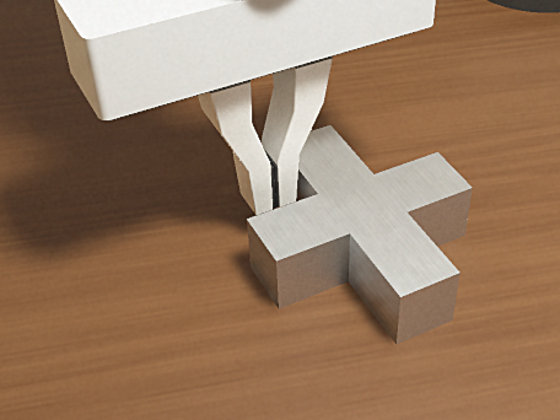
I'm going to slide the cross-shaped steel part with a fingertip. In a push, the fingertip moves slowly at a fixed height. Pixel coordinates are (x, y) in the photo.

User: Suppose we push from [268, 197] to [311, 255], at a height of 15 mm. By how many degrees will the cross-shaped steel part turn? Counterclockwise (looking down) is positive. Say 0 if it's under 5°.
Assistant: 24
